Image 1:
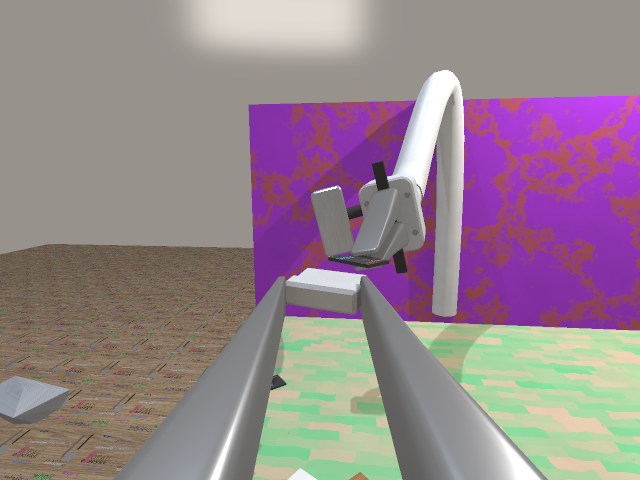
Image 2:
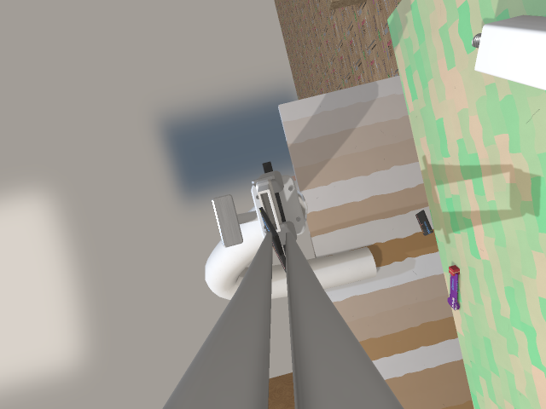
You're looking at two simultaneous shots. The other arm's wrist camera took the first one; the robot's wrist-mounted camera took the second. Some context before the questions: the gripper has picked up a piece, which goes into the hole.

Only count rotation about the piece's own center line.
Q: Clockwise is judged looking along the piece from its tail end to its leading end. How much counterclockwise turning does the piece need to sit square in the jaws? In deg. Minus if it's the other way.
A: -15
